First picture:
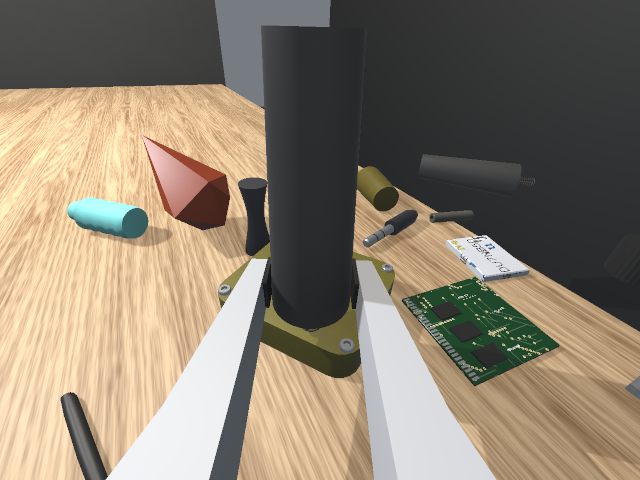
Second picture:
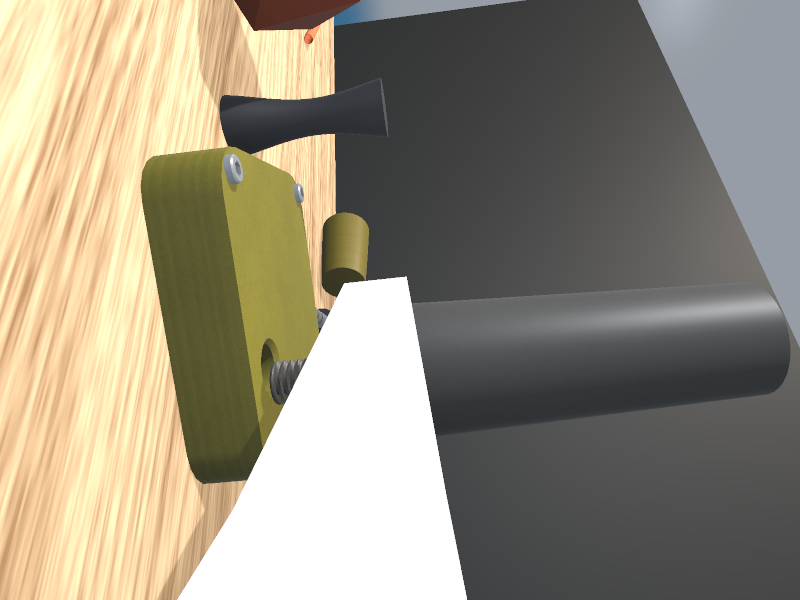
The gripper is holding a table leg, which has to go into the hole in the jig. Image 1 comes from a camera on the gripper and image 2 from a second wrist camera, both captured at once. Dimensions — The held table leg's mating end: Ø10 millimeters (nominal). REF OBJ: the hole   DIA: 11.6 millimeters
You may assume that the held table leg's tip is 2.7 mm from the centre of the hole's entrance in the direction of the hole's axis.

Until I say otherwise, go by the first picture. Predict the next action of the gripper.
Move the table leg 1 mm right and 6 mm to the far side. Then slide it straight in.
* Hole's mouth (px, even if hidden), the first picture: (313, 315)
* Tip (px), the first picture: (311, 322)
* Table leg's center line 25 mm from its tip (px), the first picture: (311, 278)
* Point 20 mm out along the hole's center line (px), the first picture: (314, 282)
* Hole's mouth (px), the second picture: (271, 367)
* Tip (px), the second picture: (276, 382)
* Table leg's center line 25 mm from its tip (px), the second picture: (388, 372)
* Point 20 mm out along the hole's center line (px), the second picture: (356, 359)
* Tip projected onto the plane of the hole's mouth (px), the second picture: (264, 384)
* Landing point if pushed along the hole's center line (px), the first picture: (310, 327)
